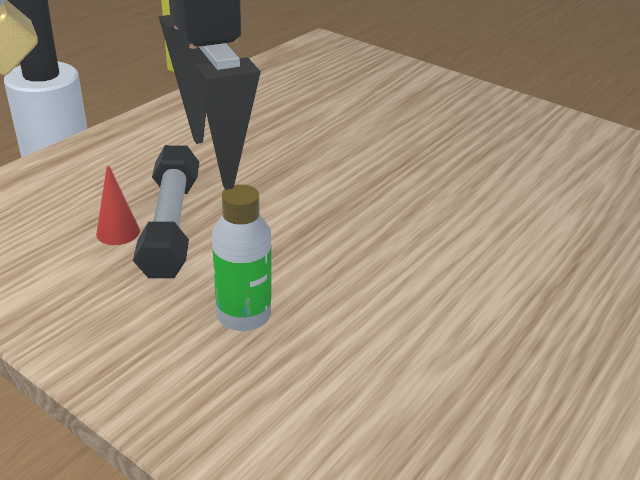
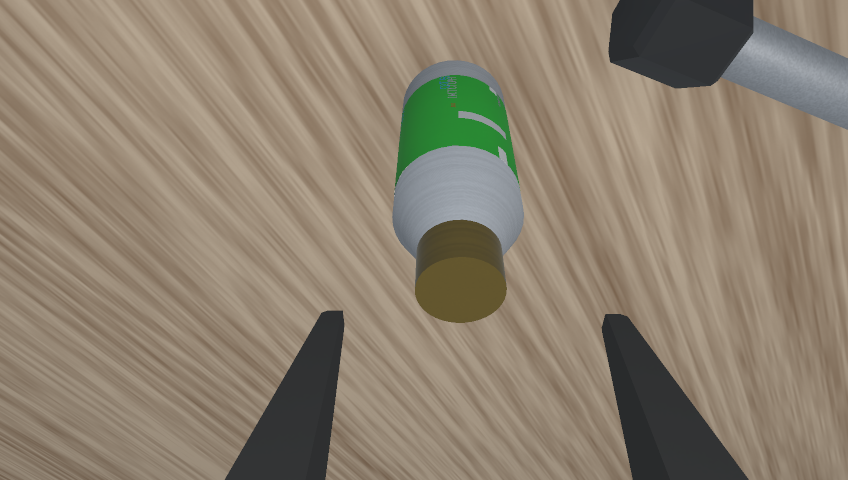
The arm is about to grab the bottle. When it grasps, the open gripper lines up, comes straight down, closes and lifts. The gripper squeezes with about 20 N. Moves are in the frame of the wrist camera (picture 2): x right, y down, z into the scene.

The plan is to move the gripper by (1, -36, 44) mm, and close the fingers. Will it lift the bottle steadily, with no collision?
No

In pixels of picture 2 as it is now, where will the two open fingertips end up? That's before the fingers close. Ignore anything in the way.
(364, 188) and (565, 190)

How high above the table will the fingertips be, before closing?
91 mm

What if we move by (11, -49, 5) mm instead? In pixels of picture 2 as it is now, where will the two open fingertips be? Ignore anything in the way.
(388, 122) and (640, 124)

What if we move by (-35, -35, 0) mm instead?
(203, 177) and (462, 180)

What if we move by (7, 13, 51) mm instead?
(385, 335) and (578, 338)

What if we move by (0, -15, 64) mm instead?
(367, 252) and (549, 254)

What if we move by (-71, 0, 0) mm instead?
(56, 317) and (314, 320)

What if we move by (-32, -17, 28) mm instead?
(248, 248) and (466, 250)

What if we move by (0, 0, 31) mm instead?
(357, 304) and (572, 306)
